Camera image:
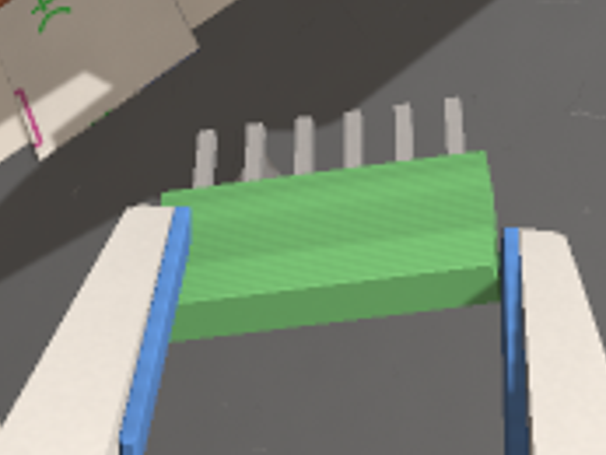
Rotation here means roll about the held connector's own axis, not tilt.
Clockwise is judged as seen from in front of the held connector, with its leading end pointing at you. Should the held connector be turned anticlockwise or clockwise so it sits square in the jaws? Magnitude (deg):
anticlockwise, 12 degrees
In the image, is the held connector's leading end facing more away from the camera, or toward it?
away
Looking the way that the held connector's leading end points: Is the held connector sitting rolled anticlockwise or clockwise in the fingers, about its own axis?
anticlockwise
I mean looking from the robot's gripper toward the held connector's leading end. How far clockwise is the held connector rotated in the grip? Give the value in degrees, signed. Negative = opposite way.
-12
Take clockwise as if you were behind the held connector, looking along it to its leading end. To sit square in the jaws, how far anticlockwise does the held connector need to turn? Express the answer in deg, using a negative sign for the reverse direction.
-12
